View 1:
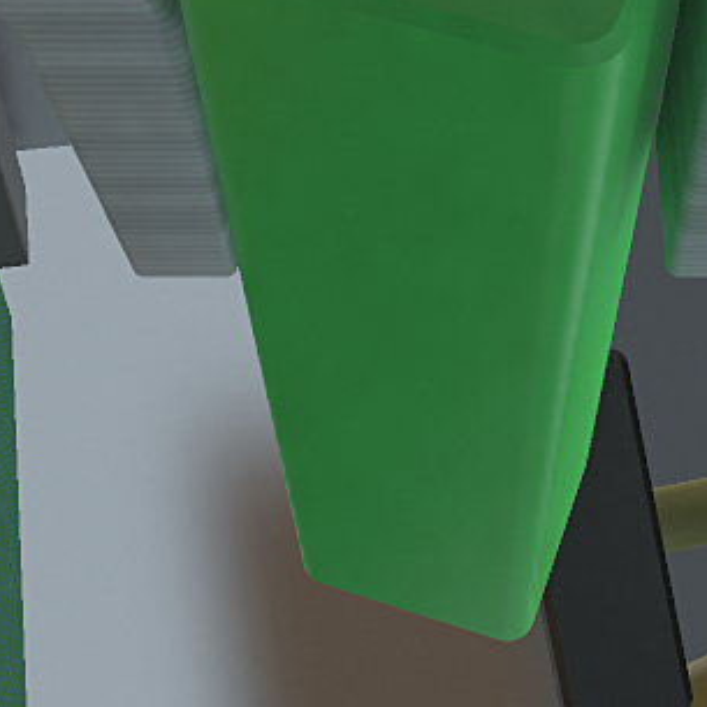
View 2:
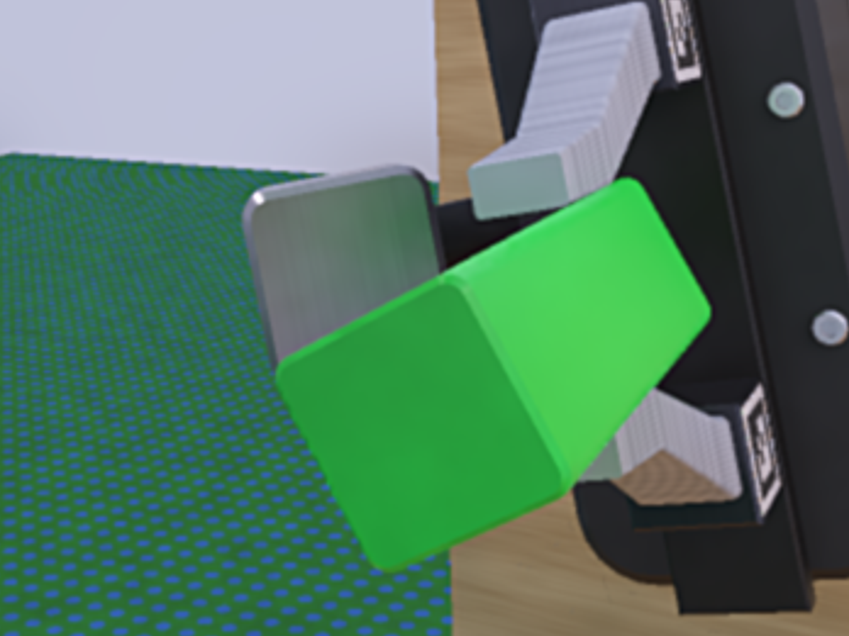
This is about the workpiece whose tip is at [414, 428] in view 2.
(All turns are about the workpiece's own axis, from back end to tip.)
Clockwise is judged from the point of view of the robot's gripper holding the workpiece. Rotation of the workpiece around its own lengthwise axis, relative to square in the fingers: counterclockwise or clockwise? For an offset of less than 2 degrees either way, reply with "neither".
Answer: Clockwise
